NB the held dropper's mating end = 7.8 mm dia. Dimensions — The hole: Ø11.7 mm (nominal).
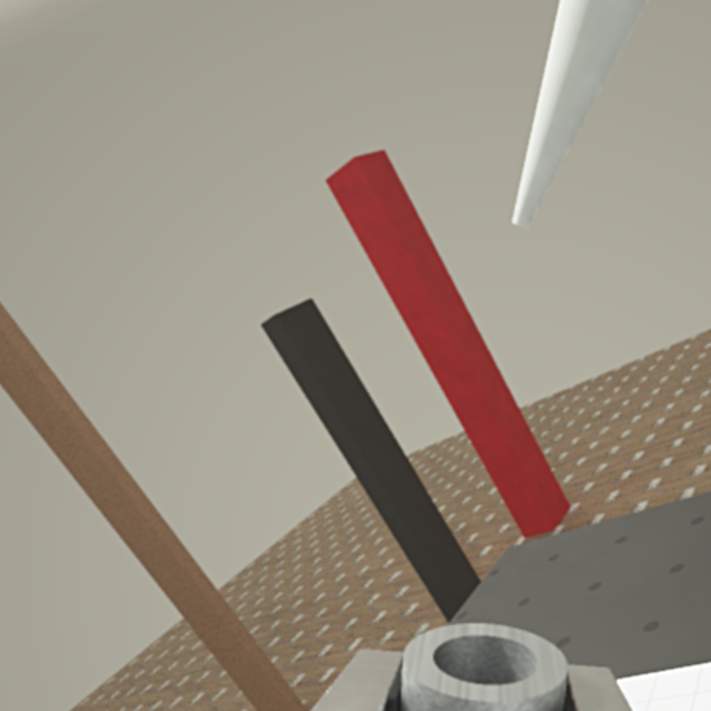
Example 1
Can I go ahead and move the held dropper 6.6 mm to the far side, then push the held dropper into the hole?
Not yet. That move goes the wrong way. Tilt the held dropper's back end 17° left and 11° to the far side, pivoting on its leading end. Move the held dropper 6.6 mm to the near side. Then push it straight in.
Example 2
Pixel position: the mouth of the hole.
(486, 658)
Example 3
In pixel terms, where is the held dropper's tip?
(520, 225)
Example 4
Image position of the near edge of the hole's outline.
(483, 684)
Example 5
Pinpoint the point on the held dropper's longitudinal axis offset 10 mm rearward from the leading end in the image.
(561, 113)
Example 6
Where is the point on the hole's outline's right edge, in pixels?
(538, 662)
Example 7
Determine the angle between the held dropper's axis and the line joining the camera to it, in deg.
84
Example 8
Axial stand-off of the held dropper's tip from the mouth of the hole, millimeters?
44.1 mm
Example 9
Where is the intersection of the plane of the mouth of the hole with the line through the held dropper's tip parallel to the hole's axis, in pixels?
(485, 632)
